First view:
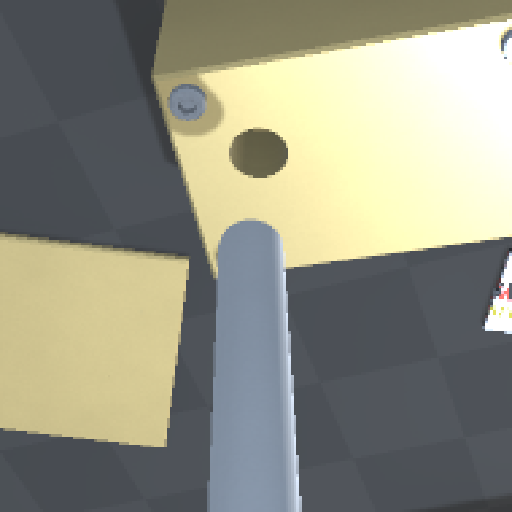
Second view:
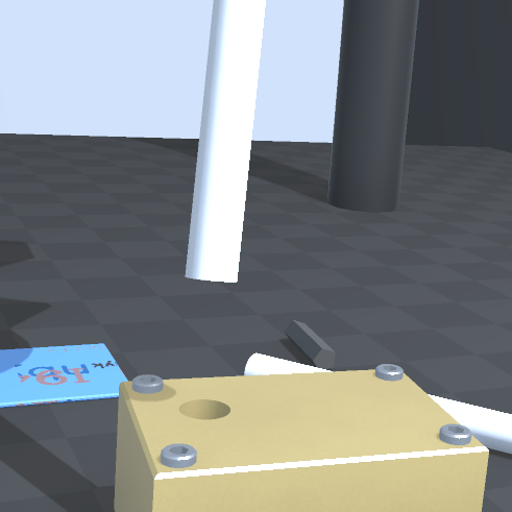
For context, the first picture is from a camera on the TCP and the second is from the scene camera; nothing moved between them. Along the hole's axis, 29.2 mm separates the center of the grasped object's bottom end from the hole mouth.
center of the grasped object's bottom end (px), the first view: (250, 248)
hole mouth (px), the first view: (258, 153)
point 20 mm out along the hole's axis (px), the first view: (254, 218)
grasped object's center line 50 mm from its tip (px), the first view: (253, 423)
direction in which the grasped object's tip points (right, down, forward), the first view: [0.00, -0.49, 0.87]
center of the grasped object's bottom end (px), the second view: (211, 279)
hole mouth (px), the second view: (204, 409)
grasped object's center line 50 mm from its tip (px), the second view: (235, 43)
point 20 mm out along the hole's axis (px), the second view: (210, 321)
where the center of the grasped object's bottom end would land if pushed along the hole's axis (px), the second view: (203, 408)
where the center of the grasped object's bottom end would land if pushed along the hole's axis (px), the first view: (256, 150)

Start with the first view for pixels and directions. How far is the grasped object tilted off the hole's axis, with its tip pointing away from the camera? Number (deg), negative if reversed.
12

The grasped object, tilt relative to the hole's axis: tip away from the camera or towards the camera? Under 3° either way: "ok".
away

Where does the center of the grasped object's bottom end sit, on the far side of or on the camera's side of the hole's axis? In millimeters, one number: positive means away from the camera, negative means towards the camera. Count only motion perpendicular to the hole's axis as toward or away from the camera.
-0.6

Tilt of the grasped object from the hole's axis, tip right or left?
left

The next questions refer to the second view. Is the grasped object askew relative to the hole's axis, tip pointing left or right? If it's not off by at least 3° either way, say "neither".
neither

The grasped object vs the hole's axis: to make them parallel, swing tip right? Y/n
yes
